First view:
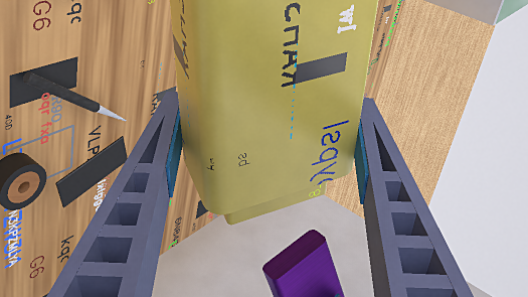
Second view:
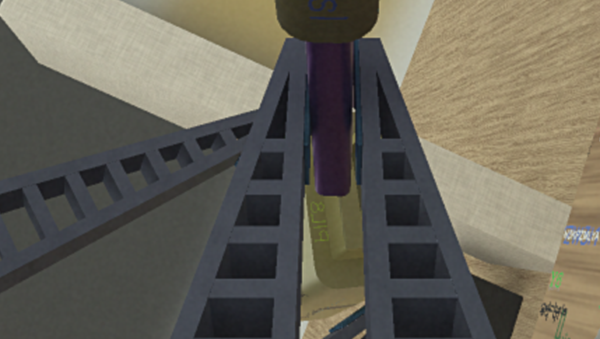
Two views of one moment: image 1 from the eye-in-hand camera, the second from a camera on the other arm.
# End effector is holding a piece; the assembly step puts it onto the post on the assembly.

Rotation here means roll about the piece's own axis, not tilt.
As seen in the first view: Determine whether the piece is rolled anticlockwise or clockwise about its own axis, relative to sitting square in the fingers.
anticlockwise

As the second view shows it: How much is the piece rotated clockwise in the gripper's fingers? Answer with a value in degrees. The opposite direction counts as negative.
25

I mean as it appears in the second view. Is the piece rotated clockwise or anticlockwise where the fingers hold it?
clockwise
